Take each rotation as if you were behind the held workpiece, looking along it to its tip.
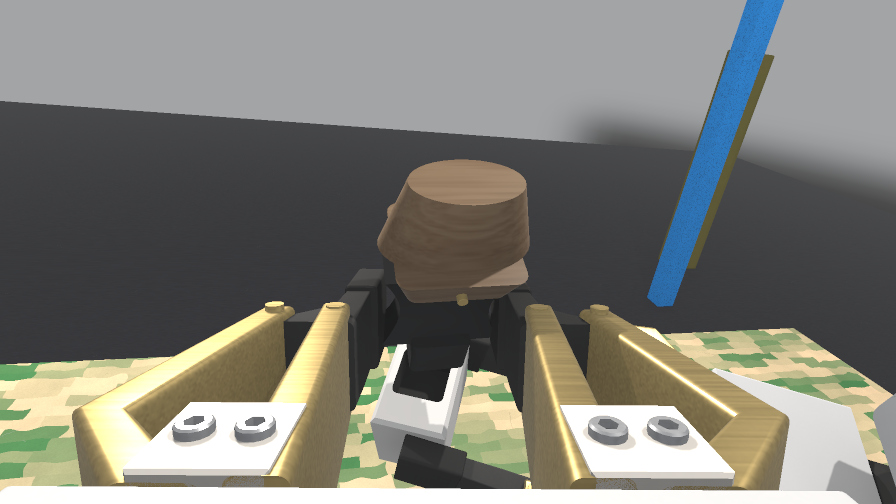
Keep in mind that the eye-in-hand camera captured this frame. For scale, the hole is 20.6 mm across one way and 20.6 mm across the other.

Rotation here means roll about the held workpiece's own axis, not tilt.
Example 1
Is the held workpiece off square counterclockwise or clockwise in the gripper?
counterclockwise

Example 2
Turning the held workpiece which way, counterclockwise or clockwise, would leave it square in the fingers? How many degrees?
clockwise, 10 degrees
